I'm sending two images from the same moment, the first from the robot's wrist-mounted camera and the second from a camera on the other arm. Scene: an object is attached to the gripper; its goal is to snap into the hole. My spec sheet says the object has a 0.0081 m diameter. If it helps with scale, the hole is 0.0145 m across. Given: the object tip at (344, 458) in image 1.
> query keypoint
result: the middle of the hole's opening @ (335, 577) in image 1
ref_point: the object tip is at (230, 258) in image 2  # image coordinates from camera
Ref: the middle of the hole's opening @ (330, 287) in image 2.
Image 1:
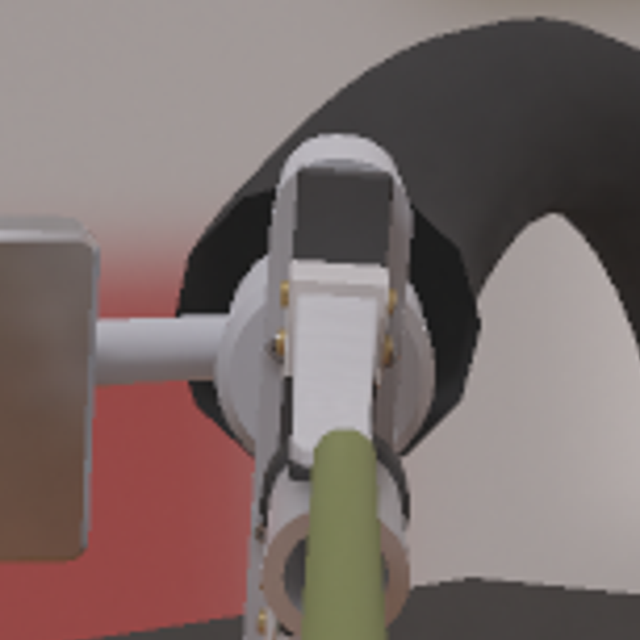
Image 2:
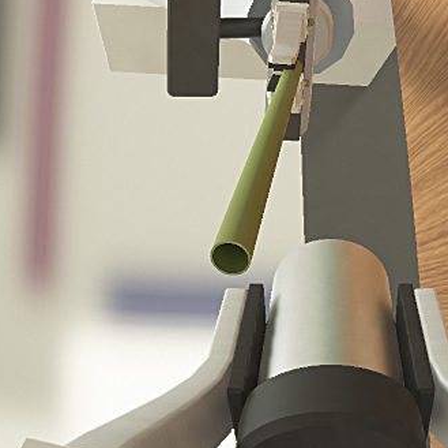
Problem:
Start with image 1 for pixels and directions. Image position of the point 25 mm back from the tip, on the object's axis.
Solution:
(344, 519)
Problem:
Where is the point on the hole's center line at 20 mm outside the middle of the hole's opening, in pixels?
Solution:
(336, 631)
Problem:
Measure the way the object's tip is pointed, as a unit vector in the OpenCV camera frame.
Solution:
[0.01, -0.27, 0.96]
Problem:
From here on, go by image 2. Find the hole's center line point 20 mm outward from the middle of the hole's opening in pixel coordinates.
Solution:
(330, 232)
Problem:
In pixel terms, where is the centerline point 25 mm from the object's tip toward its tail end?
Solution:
(249, 200)
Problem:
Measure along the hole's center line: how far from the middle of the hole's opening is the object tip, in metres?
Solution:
0.008 m
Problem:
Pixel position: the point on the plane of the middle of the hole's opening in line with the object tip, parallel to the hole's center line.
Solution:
(223, 283)
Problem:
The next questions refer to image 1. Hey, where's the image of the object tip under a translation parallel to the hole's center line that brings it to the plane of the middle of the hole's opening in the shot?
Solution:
(343, 441)
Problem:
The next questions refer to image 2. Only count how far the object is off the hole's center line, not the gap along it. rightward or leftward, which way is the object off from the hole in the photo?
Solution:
leftward
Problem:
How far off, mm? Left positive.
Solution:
19 mm
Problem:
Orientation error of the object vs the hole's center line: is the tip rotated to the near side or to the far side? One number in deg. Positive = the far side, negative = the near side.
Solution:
+1
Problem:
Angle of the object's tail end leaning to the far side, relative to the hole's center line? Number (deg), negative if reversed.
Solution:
-1
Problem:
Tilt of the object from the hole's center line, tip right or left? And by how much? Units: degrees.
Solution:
Left, 1°
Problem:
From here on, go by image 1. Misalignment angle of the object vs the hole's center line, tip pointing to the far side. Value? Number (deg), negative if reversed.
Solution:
-1
